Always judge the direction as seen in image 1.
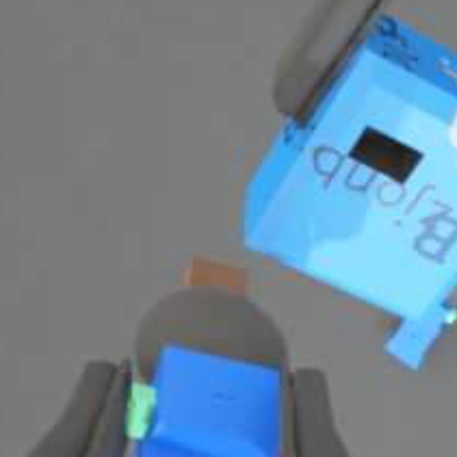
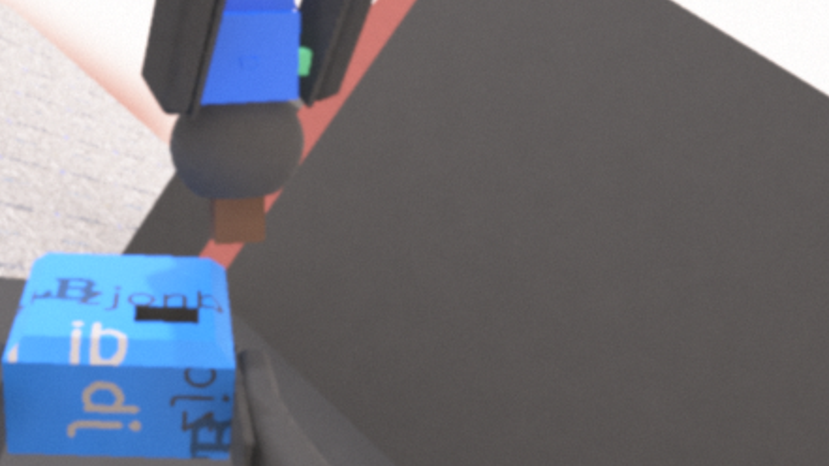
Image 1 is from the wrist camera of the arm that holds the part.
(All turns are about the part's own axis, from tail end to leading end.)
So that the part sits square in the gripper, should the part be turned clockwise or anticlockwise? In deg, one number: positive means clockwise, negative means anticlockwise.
-16
